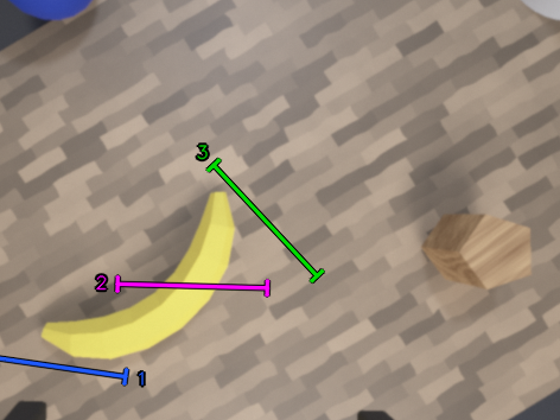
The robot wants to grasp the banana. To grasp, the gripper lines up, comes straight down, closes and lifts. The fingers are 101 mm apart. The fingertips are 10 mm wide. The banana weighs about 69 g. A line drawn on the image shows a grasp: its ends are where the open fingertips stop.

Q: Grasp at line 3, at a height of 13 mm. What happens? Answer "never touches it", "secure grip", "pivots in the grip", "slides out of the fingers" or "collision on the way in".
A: never touches it
